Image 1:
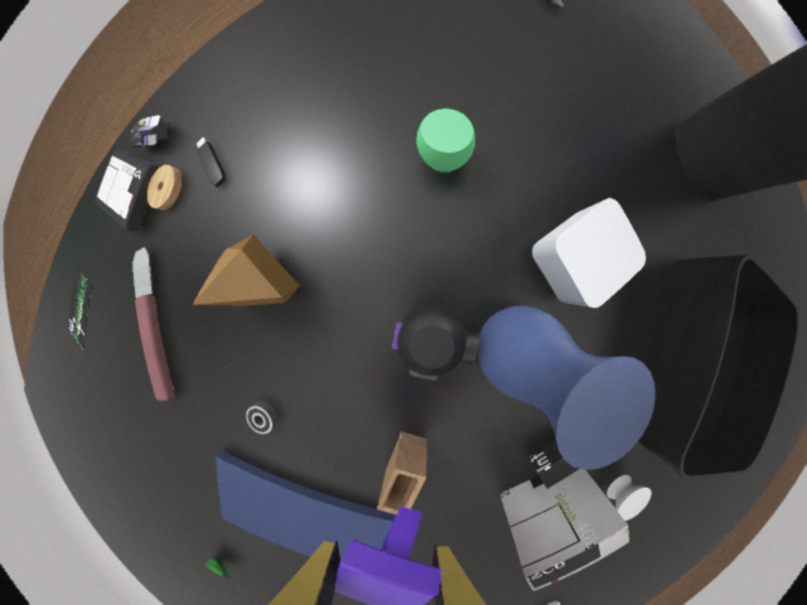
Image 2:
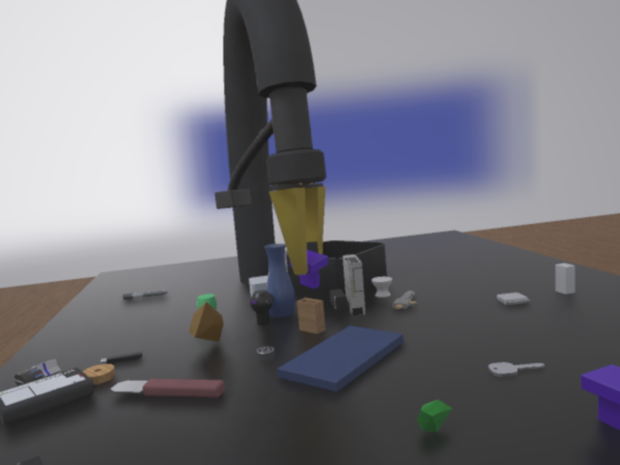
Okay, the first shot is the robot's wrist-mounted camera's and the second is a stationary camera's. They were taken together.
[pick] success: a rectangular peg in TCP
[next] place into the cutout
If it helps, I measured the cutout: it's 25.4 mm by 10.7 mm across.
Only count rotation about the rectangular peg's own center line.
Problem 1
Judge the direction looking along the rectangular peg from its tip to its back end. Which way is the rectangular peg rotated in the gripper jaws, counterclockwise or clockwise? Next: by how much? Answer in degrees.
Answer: 15 deg counterclockwise
